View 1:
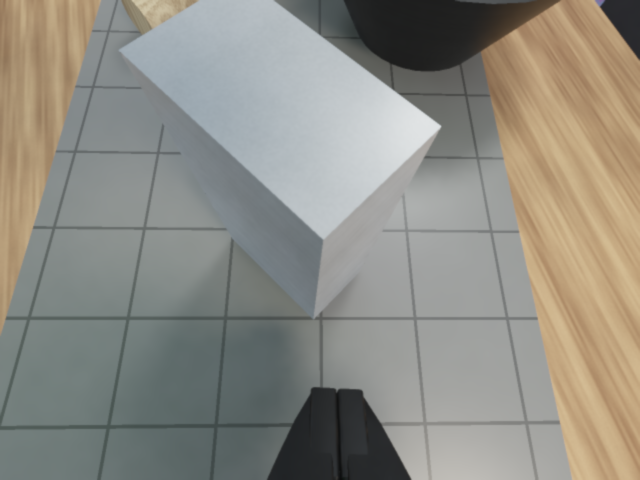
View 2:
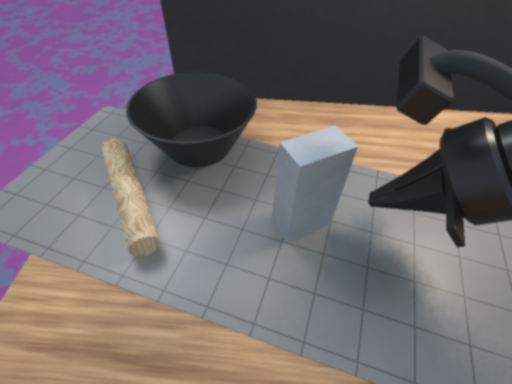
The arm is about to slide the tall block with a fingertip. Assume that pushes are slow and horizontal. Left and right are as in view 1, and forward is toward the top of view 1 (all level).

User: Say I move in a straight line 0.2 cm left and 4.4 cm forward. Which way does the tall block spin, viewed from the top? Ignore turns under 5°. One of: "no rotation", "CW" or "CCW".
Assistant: CCW

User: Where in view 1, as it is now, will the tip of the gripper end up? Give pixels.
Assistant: [328, 266]

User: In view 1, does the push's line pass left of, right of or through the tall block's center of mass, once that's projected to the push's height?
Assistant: Right of it

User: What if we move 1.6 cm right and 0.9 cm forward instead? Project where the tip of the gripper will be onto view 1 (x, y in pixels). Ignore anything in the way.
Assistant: [381, 365]
